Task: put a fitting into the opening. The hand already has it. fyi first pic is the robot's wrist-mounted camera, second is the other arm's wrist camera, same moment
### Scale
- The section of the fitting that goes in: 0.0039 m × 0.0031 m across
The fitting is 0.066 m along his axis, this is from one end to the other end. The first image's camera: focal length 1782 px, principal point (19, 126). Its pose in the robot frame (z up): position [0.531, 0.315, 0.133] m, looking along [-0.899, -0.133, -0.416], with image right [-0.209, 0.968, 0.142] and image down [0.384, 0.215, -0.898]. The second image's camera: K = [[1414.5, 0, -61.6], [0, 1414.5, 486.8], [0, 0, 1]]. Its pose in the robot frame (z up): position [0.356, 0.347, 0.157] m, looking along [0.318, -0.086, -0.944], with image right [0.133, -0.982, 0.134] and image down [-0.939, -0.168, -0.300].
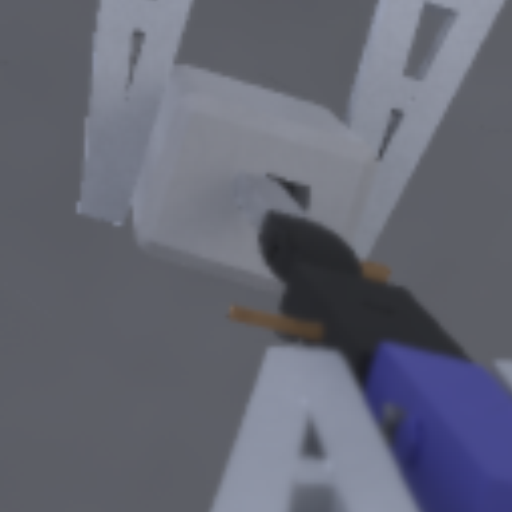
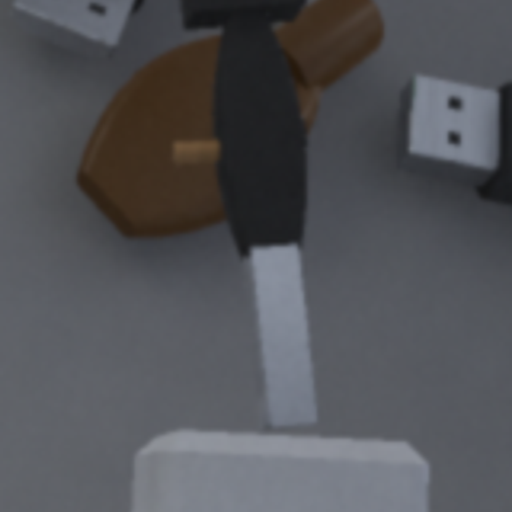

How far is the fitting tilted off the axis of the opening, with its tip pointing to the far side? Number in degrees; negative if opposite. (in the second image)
-2
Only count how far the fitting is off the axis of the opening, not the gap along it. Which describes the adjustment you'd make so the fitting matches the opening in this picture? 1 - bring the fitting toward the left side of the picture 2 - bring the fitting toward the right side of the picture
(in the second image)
1
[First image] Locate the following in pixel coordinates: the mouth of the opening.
(283, 196)
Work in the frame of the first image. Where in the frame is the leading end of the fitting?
(253, 187)
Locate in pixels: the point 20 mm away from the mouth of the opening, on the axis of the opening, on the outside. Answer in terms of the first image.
(311, 240)
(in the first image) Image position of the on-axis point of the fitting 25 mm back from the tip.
(326, 278)
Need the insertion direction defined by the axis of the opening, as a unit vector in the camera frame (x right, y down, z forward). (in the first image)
[0.04, -0.12, 0.99]
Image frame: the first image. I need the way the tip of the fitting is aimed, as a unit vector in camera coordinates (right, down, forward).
[-0.08, -0.22, 0.97]
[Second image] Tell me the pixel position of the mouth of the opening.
(250, 438)
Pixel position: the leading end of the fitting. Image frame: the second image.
(290, 426)
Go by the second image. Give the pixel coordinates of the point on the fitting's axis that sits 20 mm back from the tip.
(258, 144)
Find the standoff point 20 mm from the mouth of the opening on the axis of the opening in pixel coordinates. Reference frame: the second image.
(264, 150)
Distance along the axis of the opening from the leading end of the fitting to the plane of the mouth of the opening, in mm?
1 mm
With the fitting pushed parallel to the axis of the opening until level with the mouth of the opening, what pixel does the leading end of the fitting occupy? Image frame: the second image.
(289, 439)
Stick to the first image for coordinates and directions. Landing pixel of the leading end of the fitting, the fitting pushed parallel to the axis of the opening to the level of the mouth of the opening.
(253, 185)
